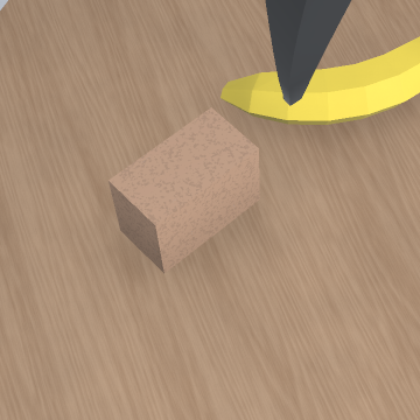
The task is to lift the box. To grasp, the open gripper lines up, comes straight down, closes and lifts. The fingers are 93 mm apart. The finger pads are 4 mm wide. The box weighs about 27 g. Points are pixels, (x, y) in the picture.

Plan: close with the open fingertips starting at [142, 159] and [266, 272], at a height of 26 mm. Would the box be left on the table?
No.
